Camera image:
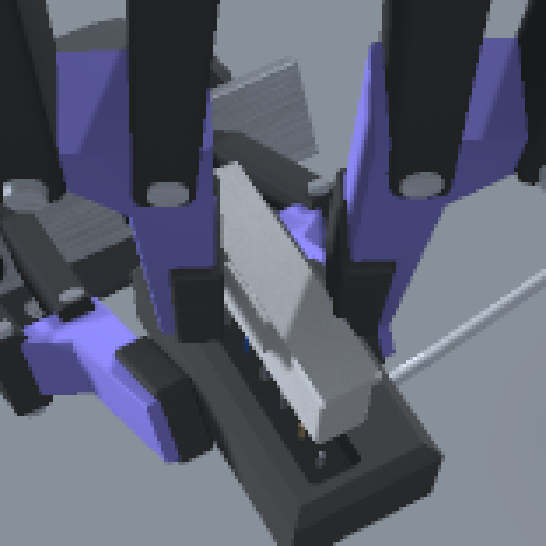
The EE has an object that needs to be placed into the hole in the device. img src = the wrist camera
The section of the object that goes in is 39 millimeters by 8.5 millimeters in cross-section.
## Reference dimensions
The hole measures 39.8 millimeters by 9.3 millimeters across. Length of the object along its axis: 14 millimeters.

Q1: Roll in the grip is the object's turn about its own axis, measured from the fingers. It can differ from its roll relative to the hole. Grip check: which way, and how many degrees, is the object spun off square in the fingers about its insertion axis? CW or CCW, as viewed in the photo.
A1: CCW 26.1°
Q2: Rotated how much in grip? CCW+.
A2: +26.1°
